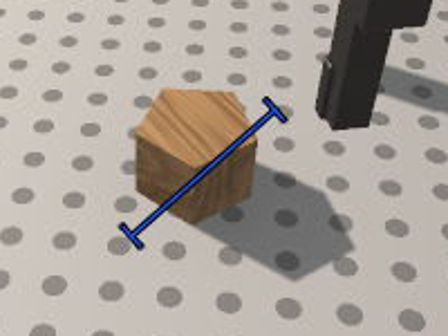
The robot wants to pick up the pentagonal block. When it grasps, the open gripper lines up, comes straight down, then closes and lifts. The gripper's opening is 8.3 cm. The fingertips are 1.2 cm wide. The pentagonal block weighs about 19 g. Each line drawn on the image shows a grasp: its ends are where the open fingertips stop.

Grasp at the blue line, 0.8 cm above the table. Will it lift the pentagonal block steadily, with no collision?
Yes
